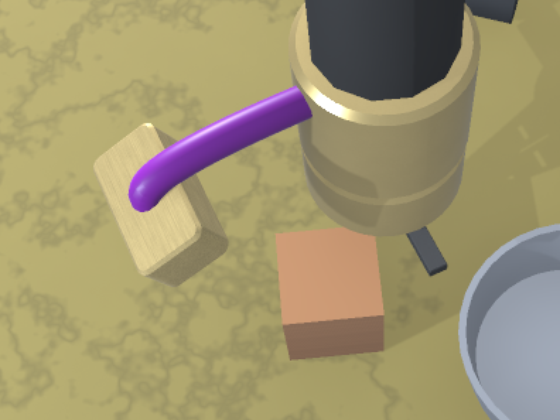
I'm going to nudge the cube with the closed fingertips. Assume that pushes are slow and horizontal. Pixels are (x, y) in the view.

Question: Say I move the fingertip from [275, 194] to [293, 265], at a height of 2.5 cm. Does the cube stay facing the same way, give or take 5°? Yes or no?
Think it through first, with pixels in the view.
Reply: In the view, it goes mostly down.
The center of mass is at [330, 293].
The push's line passes left of the center of mass.
Pushing down, left of the center of mass, turns it counterclockwise.
Answer: No
